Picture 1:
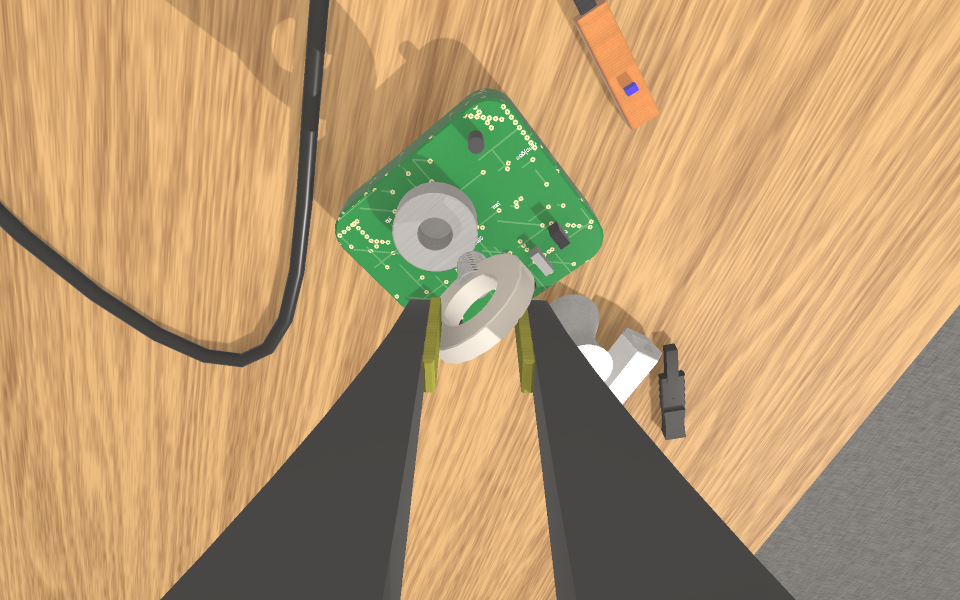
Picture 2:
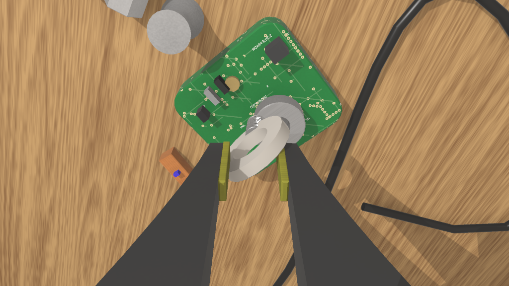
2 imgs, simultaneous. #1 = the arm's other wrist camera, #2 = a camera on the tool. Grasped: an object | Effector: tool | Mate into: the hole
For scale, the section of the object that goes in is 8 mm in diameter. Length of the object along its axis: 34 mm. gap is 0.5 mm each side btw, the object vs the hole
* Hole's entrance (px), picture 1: x=435, y=234
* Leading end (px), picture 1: x=472, y=264
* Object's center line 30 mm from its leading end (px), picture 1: x=480, y=332
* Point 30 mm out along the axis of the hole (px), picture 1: x=428, y=292
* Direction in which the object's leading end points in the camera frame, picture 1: [-0.06, -0.51, 0.86]
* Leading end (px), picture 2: x=257, y=123
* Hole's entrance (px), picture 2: x=279, y=126
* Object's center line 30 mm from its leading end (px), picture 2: x=252, y=163
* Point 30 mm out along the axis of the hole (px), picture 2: x=283, y=165
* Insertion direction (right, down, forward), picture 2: [0.01, -0.49, 0.87]
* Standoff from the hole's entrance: 7 mm
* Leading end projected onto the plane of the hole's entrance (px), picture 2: x=257, y=115
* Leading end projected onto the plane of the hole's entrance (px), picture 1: x=472, y=251

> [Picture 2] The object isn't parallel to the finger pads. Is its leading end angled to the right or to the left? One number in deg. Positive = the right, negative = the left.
3

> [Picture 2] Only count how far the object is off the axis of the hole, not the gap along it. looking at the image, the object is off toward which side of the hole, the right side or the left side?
the left side

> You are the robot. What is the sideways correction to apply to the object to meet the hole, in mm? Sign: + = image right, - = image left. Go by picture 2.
+9 mm

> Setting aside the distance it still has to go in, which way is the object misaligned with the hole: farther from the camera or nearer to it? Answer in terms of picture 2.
Nearer

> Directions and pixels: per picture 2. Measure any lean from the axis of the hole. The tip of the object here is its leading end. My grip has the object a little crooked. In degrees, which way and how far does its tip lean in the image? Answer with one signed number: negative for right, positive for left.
-2°

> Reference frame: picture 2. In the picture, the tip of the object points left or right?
right
